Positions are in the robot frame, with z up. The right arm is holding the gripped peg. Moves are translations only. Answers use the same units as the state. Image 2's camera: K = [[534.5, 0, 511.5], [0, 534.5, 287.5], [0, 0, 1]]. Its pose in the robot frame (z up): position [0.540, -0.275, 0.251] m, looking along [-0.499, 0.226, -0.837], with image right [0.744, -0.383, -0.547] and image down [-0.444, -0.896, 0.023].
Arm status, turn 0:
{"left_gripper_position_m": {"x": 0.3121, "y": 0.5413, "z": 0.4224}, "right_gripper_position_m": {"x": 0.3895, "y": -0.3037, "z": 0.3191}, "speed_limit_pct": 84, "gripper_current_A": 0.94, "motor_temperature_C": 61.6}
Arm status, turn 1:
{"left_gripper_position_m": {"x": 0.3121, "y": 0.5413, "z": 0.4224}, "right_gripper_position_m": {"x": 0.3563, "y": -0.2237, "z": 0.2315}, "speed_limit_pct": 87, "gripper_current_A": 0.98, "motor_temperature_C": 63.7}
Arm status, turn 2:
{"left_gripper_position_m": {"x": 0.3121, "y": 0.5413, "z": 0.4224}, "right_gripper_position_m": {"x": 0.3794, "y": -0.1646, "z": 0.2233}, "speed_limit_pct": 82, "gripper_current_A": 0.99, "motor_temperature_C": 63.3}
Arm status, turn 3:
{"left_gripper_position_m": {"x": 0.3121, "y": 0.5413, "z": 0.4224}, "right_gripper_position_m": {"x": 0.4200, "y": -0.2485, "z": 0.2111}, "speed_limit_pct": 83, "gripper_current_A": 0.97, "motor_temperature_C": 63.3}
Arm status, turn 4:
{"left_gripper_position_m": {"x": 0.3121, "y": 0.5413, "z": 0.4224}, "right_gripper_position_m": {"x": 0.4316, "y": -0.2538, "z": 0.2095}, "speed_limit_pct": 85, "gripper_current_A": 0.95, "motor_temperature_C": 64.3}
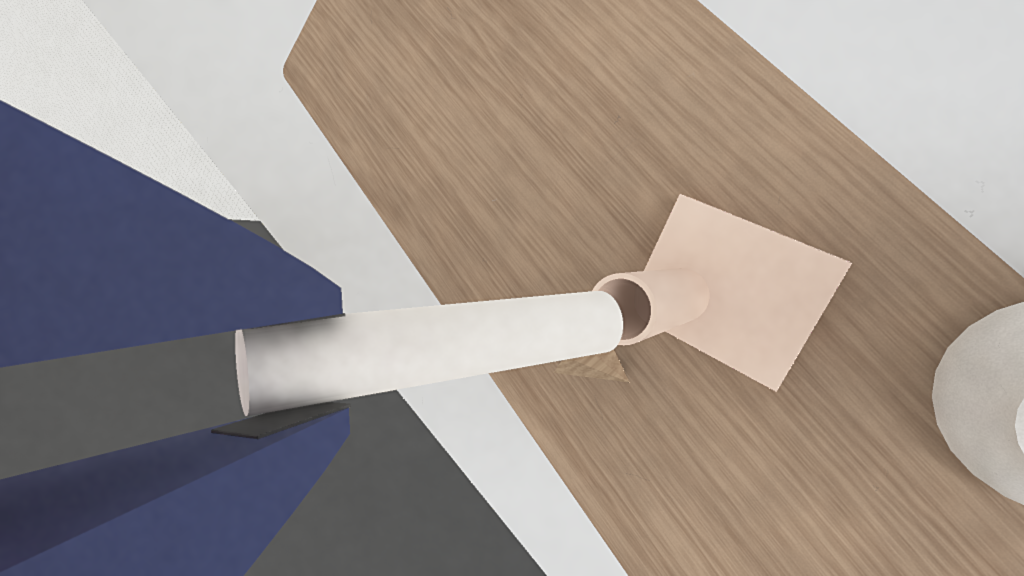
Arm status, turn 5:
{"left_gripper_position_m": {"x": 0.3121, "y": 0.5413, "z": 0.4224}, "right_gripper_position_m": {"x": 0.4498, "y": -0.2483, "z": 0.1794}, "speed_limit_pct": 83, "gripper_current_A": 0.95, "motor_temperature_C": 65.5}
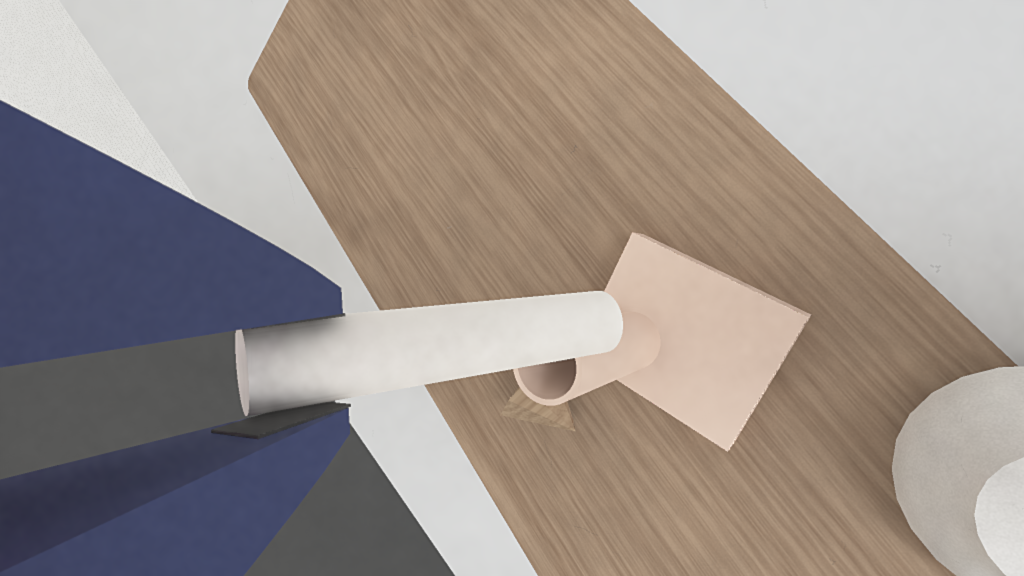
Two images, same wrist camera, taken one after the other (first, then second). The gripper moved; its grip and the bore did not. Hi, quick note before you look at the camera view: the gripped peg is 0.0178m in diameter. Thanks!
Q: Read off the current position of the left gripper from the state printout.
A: {"x": 0.3121, "y": 0.5413, "z": 0.4224}
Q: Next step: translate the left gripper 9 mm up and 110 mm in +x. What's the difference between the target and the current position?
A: {"x": 0.1100, "y": 0.0000, "z": 0.0090}
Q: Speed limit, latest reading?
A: 83%
